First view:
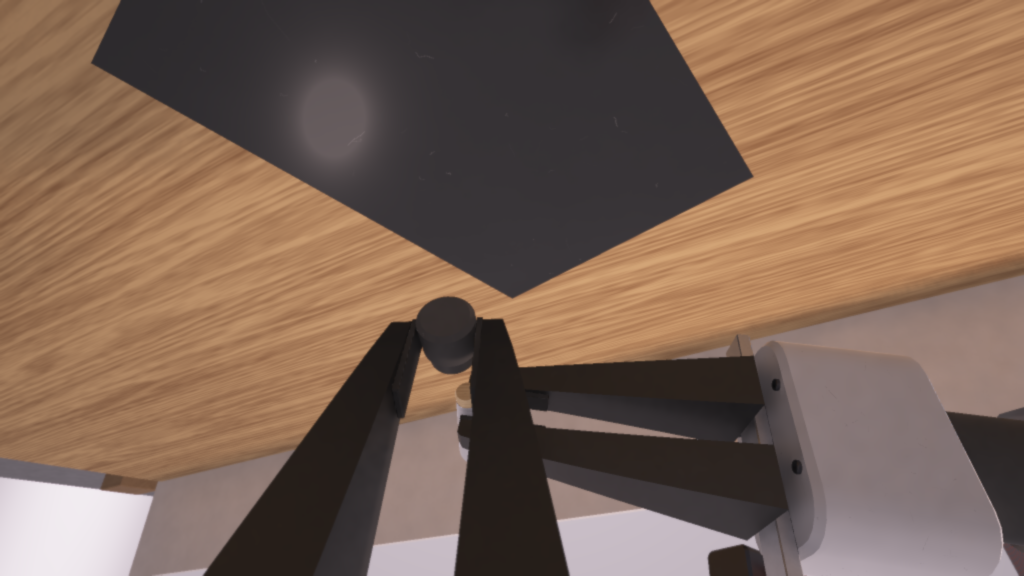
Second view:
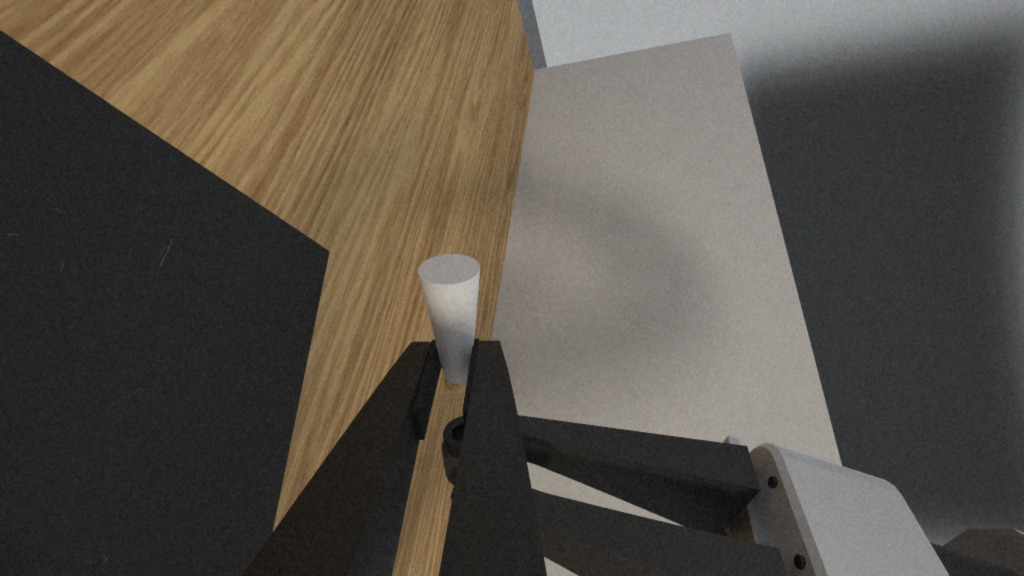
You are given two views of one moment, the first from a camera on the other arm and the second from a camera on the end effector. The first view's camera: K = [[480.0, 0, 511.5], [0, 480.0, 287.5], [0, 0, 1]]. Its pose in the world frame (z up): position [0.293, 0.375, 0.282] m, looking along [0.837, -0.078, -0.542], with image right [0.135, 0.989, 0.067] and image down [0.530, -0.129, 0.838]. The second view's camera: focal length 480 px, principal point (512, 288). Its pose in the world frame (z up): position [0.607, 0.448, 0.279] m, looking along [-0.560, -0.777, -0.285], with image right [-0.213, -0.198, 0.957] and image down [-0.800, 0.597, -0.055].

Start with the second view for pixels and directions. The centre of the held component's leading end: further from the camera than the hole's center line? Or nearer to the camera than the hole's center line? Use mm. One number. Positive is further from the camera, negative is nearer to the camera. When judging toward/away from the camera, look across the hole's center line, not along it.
-2.2
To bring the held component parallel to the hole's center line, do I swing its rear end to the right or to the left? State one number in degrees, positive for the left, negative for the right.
2
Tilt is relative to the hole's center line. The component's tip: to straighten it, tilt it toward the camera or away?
Toward, by 2°.
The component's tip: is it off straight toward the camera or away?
Away, by 2°.
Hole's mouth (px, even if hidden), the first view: (453, 354)
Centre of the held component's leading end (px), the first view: (466, 391)
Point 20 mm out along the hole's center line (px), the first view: (459, 381)
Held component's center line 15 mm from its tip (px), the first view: (470, 409)
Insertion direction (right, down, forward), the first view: [-0.03, -0.66, -0.75]
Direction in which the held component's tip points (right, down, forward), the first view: [-0.06, -0.70, -0.71]
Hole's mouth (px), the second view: (464, 431)
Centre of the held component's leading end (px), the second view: (458, 384)
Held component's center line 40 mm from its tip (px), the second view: (451, 294)
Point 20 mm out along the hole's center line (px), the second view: (460, 393)
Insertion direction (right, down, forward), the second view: [0.04, 0.86, 0.51]
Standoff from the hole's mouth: 26.8 mm
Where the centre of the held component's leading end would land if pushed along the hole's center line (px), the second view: (465, 435)
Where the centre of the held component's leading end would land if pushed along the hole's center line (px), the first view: (459, 356)
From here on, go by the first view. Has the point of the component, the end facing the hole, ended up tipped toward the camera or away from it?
Away from it
